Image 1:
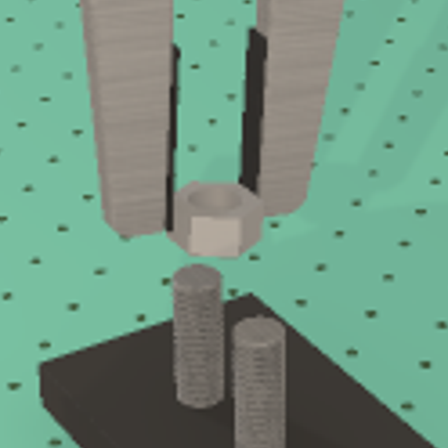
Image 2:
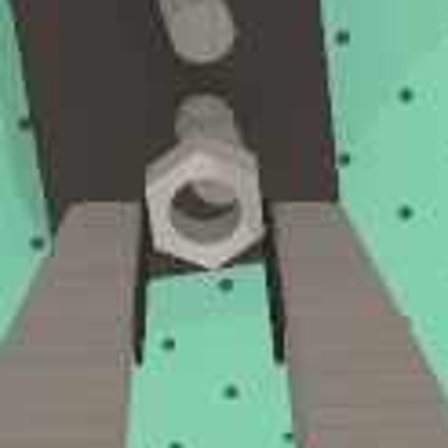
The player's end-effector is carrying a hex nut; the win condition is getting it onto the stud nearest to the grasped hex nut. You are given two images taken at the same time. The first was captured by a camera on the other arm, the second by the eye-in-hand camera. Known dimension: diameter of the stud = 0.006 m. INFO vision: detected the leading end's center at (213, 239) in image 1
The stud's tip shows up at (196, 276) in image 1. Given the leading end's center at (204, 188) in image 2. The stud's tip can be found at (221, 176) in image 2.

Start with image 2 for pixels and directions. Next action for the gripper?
Swing the hex nut's tail end 5° right, pivoting on its leading end. Shift the hex nut 1.7 mm right and 1.1 mm away from the camera. Then slide it straight on.
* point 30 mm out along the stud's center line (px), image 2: (265, 318)
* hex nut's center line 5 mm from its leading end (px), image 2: (205, 211)
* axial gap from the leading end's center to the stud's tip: 4.7 mm
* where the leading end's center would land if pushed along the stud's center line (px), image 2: (199, 170)
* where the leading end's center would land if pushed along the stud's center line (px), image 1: (214, 274)
